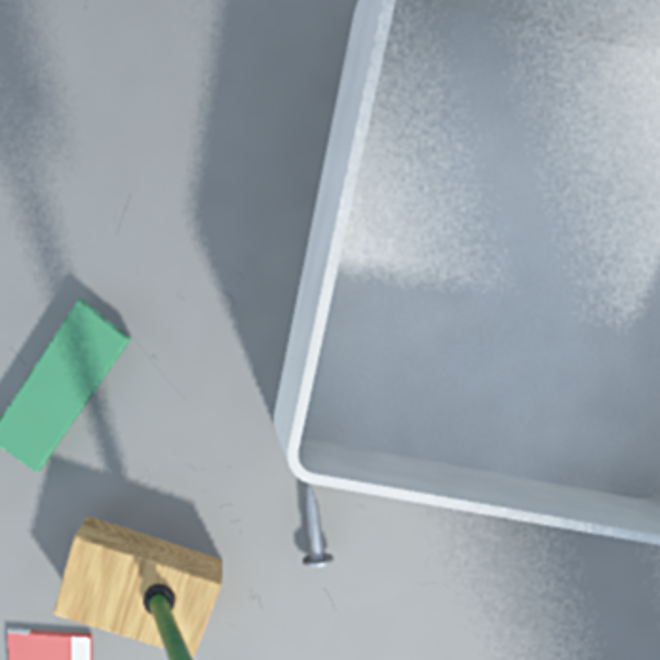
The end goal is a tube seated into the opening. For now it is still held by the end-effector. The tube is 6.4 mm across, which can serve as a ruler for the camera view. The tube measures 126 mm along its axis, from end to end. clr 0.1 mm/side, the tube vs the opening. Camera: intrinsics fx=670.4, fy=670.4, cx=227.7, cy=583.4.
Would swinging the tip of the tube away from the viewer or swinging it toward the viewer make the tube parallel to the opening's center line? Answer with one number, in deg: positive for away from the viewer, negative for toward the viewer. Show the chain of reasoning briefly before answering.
Tip at (158,603)
30 mm back along its center line: (171,636)
If it were straight, that would be at (148,644)
The difference has a component of 12.0 px toward the viewer
At about 3.03 px/mm, that's 12.0 / 3.03 = 4.0 mm
Its tail end leans asin(4.0 / 30) = 8° that way, so its tip points away from the viewer
So: -8
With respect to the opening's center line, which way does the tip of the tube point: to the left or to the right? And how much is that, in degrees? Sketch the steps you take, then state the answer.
Tip at (158,603)
30 mm back along its center line: (171,636)
If it were straight, that would be at (148,644)
The difference has a component of 20.0 px to the right
At about 3.41 px/mm, that's 20.0 / 3.41 = 5.9 mm
Its tail end leans asin(5.9 / 30) = 11° that way, so its tip points to the left
So: 11 degrees left
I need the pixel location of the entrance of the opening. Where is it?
(158,602)
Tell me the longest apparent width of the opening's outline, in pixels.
20
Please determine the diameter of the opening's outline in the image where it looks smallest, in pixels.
18
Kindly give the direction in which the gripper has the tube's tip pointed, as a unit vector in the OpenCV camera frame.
[-0.22, -0.29, 0.93]
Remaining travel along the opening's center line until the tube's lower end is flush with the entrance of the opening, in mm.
0.9 mm
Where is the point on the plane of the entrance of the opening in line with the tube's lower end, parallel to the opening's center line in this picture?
(158,602)
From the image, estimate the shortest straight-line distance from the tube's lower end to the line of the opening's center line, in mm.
0.0
